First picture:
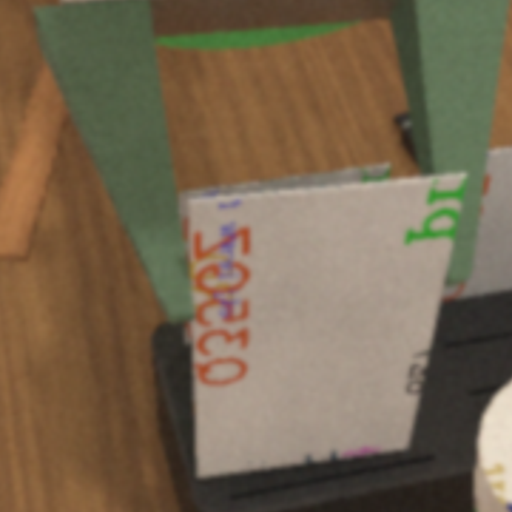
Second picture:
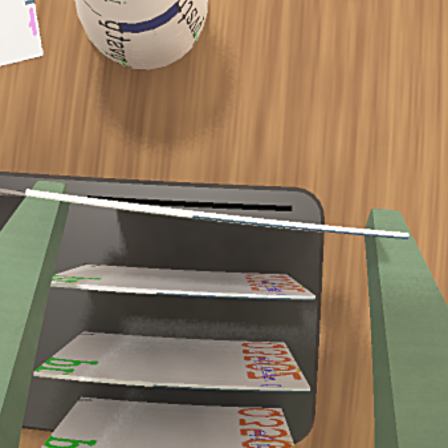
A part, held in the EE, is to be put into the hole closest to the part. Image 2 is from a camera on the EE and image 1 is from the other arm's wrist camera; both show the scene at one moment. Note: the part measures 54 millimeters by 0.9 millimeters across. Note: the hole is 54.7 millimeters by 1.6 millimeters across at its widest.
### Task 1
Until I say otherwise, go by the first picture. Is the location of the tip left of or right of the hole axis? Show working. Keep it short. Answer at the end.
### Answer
Tip at (304, 461), hole at (335, 476)
Gap along the axis ≈ 4.2 mm
Pushed straight in, it lands at (303, 471)
Its miss has a component of 32.5 px left
Scale that way ≈ 3.92 px/mm
Offset = 32.5 / 3.92 = 8.3 mm
=> left
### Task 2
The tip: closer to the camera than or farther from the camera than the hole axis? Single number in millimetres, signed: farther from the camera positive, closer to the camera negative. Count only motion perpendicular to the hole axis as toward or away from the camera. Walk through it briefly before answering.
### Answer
Tip at (304, 461), hole at (335, 476)
Gap along the axis ≈ 4.2 mm
Pushed straight in, it lands at (303, 471)
Its miss has a component of 1.6 px farther from the camera
Scale that way ≈ 3.15 px/mm
Offset = 1.6 / 3.15 = 0.5 mm
=> 0.5
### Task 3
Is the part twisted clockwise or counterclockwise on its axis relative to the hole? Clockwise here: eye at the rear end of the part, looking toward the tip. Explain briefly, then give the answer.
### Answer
Across its tip, its midline runs from (203, 475) to (401, 448)
Matched to the hole, that would run from (204, 481) to (399, 442)
So it's rolled about 4° clockwise
=> clockwise
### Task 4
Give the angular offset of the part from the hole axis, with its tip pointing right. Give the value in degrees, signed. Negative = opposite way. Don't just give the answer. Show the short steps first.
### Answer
Tip at (304, 461)
50 mm back along its center line: (317, 321)
If it were straight, that would be at (317, 321)
The difference has a component of 0.0 px right
At about 4.65 px/mm, that's 0.0 / 4.65 = 0.0 mm
Its rear end leans asin(0.0 / 50) = 0° that way
=> 0
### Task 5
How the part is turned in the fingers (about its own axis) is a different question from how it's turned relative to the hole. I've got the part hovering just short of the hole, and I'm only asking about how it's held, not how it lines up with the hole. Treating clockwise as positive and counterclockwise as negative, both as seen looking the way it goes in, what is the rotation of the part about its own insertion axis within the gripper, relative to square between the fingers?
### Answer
2°
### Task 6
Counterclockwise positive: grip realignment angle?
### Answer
+2°
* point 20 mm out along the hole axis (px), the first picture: (342, 427)
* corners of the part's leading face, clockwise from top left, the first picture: (203, 474), (401, 446), (402, 449), (203, 476)
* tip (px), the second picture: (216, 219)
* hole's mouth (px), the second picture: (188, 204)
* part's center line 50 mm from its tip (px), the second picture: (216, 218)
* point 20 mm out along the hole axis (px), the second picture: (185, 202)
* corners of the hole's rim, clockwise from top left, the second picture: (89, 195), (289, 205), (289, 211), (89, 201)
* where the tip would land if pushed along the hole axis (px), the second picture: (216, 219)
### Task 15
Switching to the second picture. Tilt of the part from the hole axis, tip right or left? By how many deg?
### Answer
0°
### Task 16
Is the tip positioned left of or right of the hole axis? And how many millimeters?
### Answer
right, 7.3 mm
